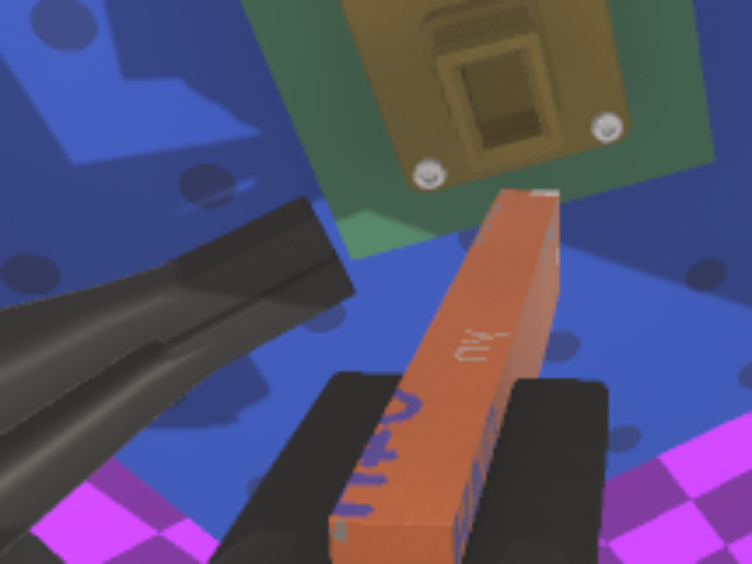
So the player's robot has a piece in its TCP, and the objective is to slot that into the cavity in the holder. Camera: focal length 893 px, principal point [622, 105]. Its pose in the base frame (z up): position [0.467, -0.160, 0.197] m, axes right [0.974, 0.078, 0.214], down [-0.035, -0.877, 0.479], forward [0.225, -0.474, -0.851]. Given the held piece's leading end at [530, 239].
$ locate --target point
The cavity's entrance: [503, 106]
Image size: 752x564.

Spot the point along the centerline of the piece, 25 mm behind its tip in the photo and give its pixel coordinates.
[503, 315]
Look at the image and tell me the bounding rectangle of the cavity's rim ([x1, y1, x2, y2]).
[460, 56, 543, 154]
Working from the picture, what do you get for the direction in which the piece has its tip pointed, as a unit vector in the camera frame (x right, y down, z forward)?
[0.04, -0.23, 0.97]
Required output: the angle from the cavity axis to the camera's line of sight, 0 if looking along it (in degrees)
29
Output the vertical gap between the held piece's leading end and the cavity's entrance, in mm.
39
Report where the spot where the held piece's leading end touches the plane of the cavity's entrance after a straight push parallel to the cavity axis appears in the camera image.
[504, 113]
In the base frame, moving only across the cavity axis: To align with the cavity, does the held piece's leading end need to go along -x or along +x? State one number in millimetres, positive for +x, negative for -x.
0
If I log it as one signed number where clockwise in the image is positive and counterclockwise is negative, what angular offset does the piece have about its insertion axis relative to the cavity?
12°
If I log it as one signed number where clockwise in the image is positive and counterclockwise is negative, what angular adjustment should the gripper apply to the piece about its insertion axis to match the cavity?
-12°
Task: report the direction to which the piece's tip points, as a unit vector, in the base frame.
[0.26, -0.25, -0.93]
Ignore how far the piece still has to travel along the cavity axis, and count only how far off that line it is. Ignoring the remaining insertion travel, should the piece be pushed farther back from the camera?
No.
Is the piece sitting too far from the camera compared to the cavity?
Yes
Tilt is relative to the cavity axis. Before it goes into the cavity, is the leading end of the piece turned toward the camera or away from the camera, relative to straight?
away
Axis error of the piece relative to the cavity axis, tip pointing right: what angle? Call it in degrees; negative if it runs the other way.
12
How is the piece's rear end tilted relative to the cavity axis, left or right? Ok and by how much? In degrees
12 degrees left
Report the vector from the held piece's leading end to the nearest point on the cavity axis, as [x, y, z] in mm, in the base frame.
[-0.3, 1.4, 0.0]
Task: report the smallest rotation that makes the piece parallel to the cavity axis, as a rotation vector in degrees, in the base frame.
[15, 15, 0]
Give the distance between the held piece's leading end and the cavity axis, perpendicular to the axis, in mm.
1
